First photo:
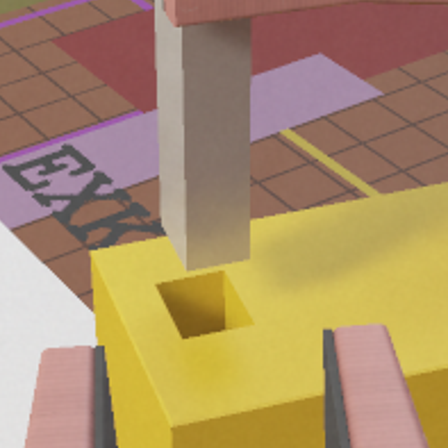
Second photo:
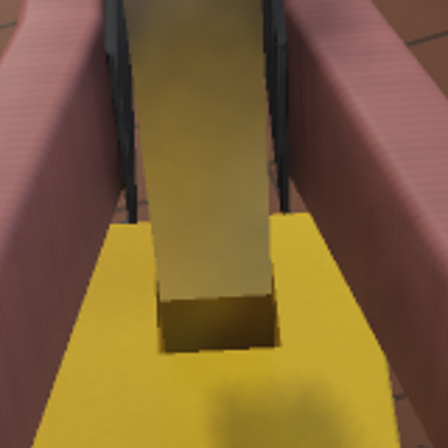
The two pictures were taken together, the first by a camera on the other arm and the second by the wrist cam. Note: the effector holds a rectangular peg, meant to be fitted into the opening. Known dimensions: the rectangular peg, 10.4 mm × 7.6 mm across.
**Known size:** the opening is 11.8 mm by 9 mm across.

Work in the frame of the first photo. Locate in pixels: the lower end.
(204,241)
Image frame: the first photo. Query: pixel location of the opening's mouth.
(203,303)
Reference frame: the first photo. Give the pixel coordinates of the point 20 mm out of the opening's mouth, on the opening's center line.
(200,161)
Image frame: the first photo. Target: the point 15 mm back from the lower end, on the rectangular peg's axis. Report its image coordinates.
(203,130)
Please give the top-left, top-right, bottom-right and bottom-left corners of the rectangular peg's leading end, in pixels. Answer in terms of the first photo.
(161,224), (221,212), (249,259), (186,271)
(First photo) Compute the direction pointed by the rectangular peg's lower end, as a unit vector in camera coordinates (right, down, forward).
[0.04, 0.82, 0.57]
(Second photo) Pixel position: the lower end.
(213,260)
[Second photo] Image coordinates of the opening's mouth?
(216,307)
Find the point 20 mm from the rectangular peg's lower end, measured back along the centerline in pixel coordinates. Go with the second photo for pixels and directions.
(203,136)
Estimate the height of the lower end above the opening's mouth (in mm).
9.0 mm
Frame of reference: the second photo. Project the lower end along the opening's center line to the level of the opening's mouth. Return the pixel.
(216,310)
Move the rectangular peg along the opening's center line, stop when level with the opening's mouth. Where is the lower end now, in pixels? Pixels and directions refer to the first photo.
(205,303)
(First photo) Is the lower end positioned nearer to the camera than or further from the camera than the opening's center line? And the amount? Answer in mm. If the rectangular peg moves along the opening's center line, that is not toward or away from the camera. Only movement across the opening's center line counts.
Further, 0.1 mm
